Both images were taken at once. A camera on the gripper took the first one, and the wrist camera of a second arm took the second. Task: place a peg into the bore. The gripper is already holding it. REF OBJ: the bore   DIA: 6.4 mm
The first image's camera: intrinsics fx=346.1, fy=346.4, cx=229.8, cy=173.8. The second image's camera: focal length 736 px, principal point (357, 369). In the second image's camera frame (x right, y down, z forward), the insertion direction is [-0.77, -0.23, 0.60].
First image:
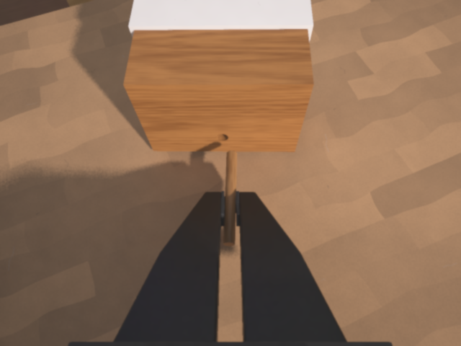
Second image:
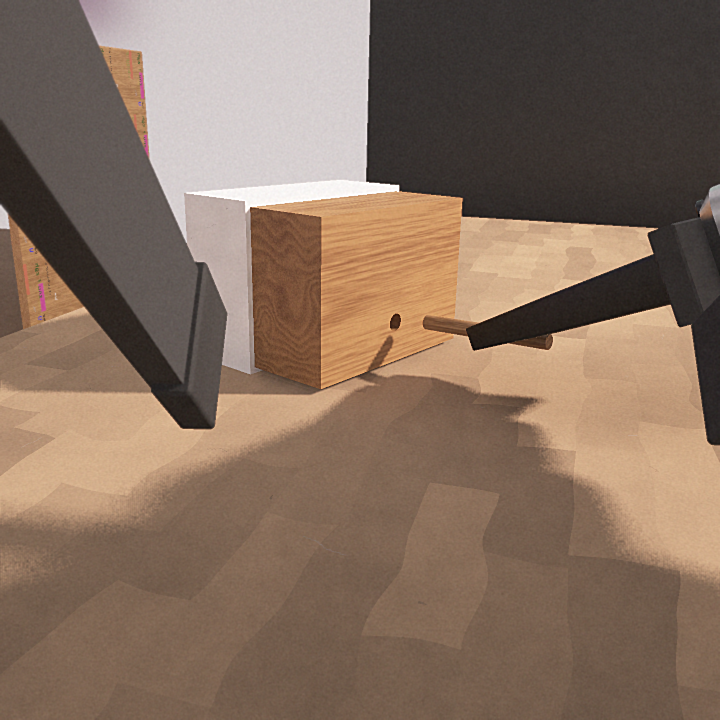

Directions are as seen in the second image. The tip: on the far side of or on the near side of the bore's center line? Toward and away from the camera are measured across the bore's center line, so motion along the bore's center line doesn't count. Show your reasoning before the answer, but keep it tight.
The second image: tip at (426, 322), bore at (395, 322)
The first image: tip at (231, 153), bore at (222, 137)
Let g be the gap along the axis, d the offset away from the second image's camera, and s the offset downward in the second image
s ≈ -2.6 mm
In the second image it looks 10.5 mm out along the axis: 0.82 g + 0.58 d = 10.5
In the first image it looks 5.0 mm across the axis (right is positive): 0.97 d - 0.26 s = 5.0
Solving: g = 9.7 mm, d = 4.5 mm
Final answer: far side
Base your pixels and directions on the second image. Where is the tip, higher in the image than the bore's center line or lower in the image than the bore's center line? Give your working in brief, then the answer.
Tip at (426, 322), bore at (395, 322)
Gap along the axis ≈ 9.6 mm
Pushed straight in, it lands at (404, 316)
Its miss has a component of 7.4 px toward the top of the picture
Scale that way ≈ 2.84 px/mm
Offset = 7.4 / 2.84 = 2.6 mm
Final answer: higher
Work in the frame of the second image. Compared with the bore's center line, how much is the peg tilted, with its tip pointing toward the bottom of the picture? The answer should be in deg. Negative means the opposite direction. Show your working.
Tip at (426, 322)
30 mm back along its center line: (503, 334)
If it were straight, that would be at (502, 339)
The difference has a component of 5.0 px toward the top of the picture
At about 3.12 px/mm, that's 5.0 / 3.12 = 1.6 mm
Its rear end leans asin(1.6 / 30) = 3° that way, so its tip points toward the bottom of the picture
Final answer: +3
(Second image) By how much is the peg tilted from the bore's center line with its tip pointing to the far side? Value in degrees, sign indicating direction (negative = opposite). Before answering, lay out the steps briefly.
If it were straight, the peg would be seen about 57° from end-on
It's seen about 56° from end-on
Its rear end leans 57 - 56 = 1° to the near side, so its tip points to the far side
Final answer: +1
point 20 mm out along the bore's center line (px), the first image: (220, 172)
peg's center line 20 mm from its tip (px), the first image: (230, 189)
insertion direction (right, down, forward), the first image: [0.02, -0.90, 0.44]
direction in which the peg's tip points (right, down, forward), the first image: [0.03, -0.87, 0.49]
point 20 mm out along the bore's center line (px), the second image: (443, 333)
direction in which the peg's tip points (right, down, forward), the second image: [-0.76, -0.17, 0.62]
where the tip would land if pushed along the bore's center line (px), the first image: (232, 136)
